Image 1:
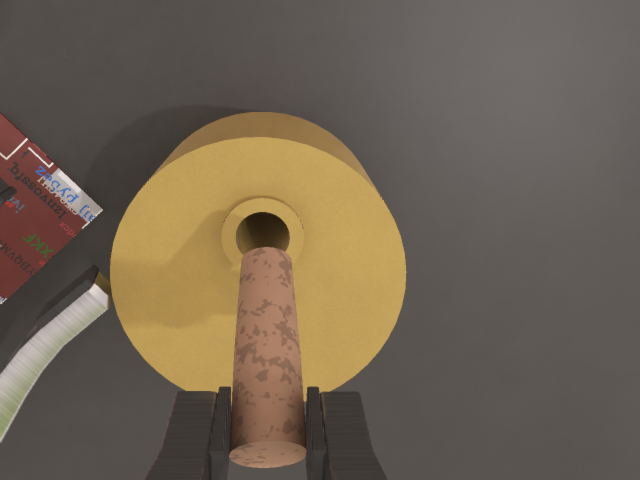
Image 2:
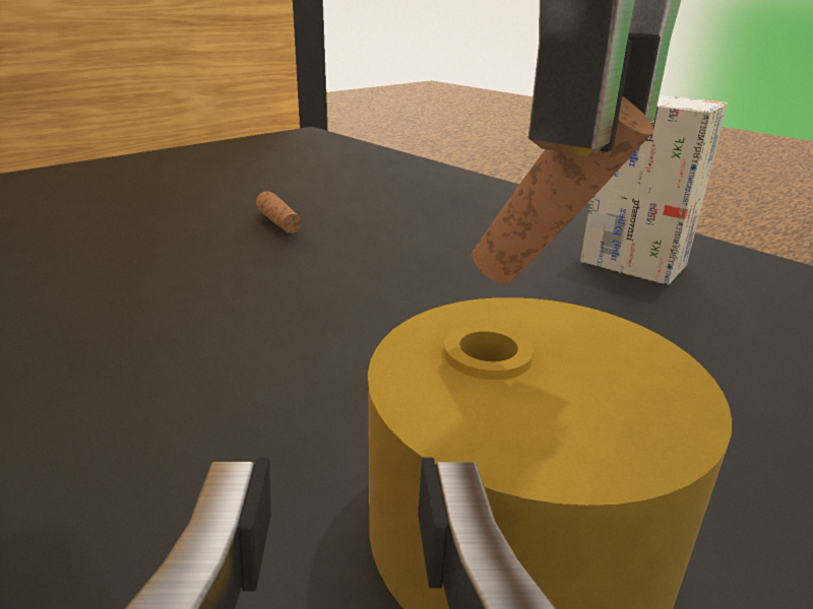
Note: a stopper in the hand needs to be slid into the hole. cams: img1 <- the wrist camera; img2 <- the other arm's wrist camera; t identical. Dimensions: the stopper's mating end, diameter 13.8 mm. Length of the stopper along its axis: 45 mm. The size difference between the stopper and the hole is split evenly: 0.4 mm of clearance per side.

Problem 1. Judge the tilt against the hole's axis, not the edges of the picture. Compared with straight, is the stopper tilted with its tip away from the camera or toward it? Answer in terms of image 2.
It's tilted with its tip away from the camera.
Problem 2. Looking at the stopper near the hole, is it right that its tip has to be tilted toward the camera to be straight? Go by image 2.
Yes
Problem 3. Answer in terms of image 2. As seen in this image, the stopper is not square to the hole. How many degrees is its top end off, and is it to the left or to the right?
29 degrees, to the right
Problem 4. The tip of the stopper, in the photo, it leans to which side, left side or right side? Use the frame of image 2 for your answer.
left
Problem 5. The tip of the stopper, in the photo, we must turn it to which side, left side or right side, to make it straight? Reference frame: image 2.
right
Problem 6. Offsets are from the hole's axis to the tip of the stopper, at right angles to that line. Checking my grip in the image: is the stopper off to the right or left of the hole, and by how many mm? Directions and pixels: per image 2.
Left, 0.7 mm
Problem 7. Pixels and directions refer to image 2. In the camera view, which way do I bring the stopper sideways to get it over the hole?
To the right
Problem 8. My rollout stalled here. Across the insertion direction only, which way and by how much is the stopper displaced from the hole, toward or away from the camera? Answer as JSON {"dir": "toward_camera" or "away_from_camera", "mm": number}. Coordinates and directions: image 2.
{"dir": "away_from_camera", "mm": 1.8}
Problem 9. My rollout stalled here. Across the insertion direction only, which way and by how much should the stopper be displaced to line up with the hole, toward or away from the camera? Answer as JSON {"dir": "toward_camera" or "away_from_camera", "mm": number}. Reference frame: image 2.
{"dir": "toward_camera", "mm": 1.8}
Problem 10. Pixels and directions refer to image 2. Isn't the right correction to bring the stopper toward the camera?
Yes
